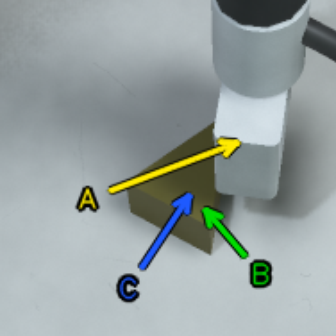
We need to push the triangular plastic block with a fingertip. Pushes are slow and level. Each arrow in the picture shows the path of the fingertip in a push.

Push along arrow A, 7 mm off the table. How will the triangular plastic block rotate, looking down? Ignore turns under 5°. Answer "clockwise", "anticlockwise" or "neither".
clockwise
